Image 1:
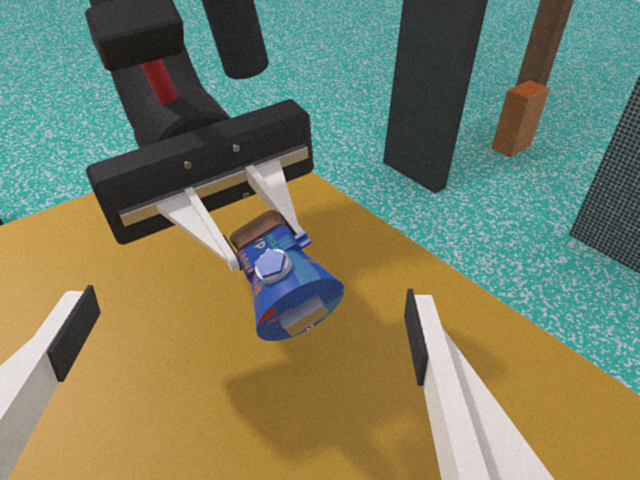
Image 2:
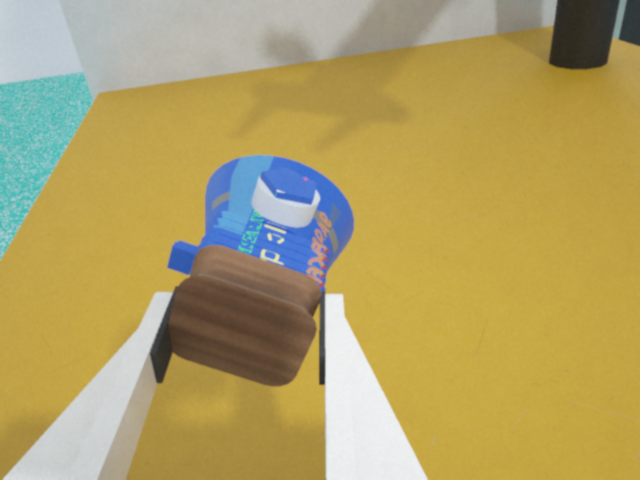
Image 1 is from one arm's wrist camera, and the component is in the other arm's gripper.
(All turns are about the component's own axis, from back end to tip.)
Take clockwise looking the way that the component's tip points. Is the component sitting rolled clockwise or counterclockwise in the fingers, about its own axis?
Clockwise
